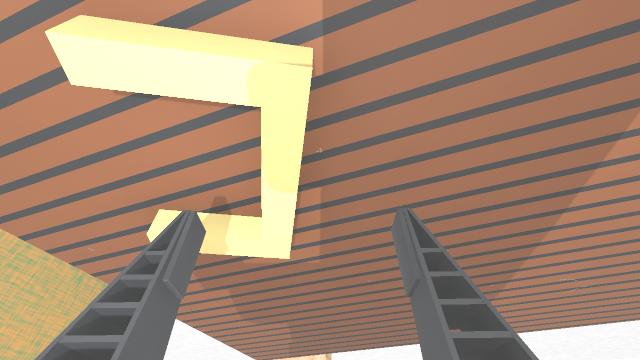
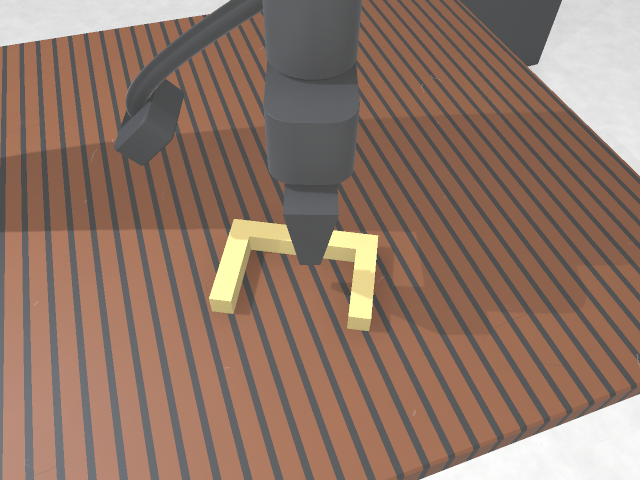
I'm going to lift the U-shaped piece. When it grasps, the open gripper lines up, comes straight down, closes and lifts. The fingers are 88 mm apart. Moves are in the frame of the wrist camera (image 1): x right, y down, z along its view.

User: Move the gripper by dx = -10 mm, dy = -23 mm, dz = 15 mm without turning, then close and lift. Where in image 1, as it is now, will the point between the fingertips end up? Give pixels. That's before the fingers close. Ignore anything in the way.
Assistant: (279, 170)

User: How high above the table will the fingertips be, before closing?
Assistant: 4 mm

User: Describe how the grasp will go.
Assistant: It's held firmly, and lifts cleanly.

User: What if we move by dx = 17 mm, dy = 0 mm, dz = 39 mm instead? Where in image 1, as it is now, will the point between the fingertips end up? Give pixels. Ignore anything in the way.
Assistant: (331, 210)
